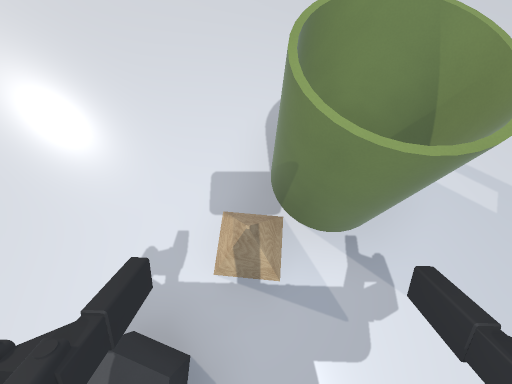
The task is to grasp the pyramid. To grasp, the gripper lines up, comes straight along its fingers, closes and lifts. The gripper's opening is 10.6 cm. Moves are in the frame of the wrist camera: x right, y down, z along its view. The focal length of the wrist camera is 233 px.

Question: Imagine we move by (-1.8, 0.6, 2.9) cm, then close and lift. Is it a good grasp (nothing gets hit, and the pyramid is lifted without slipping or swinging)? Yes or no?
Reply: No

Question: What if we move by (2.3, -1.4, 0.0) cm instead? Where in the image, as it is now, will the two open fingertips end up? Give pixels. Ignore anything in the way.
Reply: (206, 238) and (465, 246)

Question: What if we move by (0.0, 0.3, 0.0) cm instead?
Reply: (151, 280) and (409, 289)

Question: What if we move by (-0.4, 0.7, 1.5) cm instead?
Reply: (156, 276) and (380, 283)

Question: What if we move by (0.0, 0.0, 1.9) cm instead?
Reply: (167, 260) and (384, 266)

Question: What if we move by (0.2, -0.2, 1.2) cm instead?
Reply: (168, 260) and (396, 267)

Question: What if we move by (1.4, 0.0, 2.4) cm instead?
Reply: (199, 257) and (406, 263)
